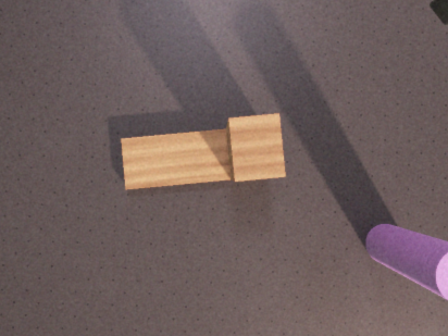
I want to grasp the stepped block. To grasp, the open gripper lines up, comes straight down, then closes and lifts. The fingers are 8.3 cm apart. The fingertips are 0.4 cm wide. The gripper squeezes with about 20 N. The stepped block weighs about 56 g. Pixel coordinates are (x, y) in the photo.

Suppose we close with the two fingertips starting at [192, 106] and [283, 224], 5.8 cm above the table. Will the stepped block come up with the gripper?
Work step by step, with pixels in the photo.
Way in: clear.
The fingers overlap it by 1.5 cm from their tips.
They meet a corner or a slope.
That's too steep for friction to hold.
Answer: No
